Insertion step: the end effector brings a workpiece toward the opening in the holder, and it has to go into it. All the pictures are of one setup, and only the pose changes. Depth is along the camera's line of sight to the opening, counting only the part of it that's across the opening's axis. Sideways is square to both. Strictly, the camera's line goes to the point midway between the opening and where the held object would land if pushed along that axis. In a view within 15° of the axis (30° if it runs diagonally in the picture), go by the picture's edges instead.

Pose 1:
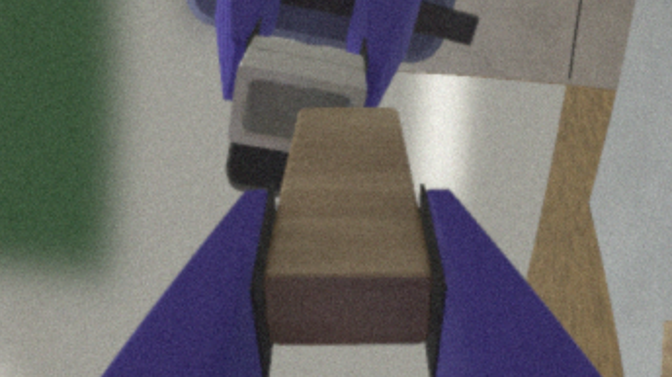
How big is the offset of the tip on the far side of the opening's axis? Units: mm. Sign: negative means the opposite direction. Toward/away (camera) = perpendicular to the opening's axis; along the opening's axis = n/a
+1.8
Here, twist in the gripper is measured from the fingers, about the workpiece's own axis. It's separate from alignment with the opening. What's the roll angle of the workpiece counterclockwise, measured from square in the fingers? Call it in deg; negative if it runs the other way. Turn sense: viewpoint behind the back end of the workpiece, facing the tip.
0
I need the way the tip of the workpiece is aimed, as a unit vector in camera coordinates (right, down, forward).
[-0.02, -0.55, 0.83]
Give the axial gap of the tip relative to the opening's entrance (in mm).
2.5 mm

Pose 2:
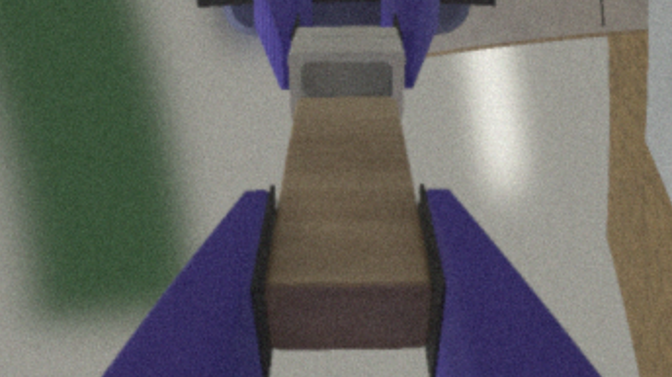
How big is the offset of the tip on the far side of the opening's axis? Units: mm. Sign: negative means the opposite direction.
0.0
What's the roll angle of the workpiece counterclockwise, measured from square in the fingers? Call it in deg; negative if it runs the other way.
0
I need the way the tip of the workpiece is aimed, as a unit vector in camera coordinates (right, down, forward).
[-0.03, -0.60, 0.80]
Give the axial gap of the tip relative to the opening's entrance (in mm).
20.4 mm

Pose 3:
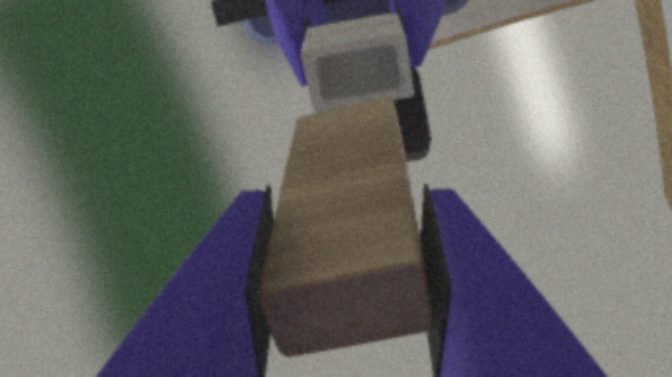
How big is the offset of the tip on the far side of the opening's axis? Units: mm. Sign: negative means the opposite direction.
+0.3
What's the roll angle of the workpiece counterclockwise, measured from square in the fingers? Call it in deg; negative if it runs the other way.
+14
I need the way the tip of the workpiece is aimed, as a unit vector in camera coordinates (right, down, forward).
[-0.02, -0.56, 0.83]
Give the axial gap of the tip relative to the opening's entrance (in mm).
34.8 mm

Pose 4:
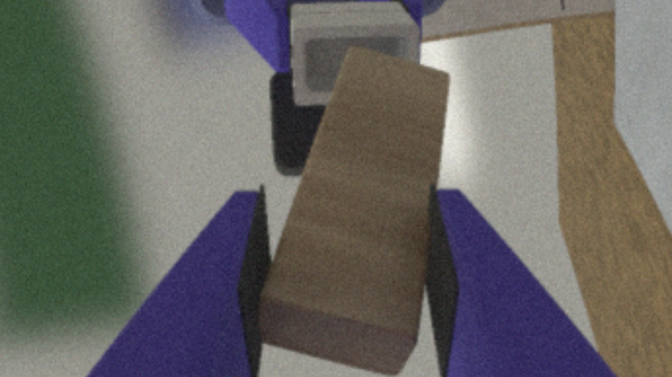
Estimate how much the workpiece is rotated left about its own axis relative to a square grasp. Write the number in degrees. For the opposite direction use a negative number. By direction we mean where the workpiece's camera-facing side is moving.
-11
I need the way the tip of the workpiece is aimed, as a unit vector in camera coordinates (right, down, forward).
[0.16, -0.76, 0.63]
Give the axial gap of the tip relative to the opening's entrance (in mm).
12.1 mm

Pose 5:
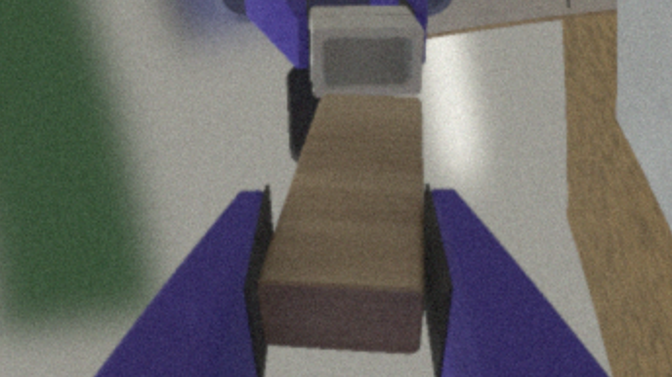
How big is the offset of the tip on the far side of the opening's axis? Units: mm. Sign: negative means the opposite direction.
+2.4
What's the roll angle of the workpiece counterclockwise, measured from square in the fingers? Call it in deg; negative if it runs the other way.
0
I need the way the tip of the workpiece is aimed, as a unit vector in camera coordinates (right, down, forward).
[0.07, -0.61, 0.79]
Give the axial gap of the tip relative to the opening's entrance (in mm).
26.6 mm
